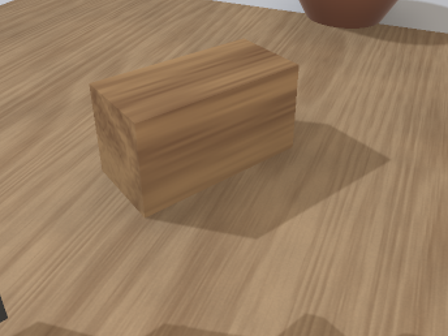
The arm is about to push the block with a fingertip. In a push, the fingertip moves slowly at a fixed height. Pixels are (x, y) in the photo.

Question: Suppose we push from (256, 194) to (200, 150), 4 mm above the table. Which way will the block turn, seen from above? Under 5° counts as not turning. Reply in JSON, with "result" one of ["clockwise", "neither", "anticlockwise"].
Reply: {"result": "neither"}
